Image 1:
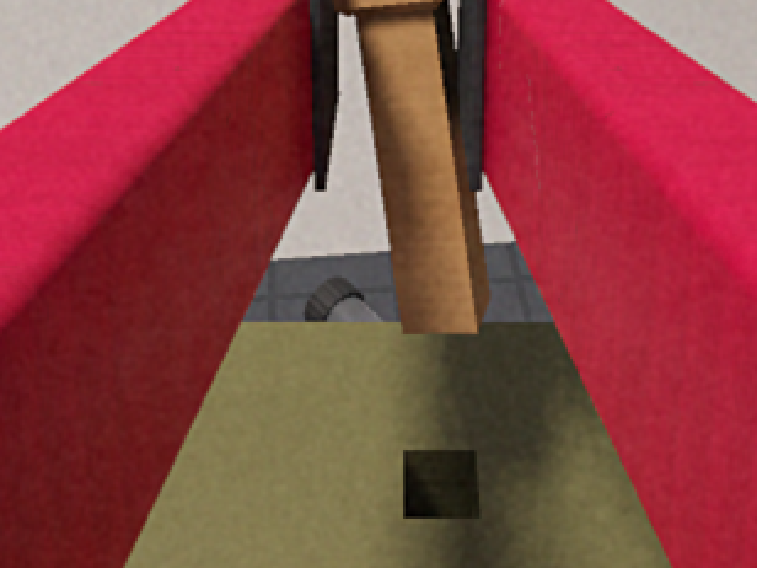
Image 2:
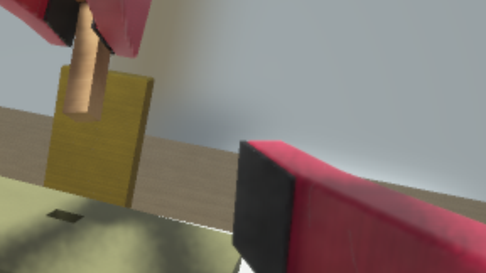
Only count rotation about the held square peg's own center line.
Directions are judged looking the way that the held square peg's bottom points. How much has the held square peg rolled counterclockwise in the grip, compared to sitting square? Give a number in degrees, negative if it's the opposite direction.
-15
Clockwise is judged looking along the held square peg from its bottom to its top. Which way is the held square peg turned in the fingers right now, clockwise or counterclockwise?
Counterclockwise
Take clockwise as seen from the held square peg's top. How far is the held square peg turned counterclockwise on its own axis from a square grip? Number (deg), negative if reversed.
-15
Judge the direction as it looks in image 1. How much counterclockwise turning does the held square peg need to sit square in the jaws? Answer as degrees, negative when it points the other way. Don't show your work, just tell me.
+15
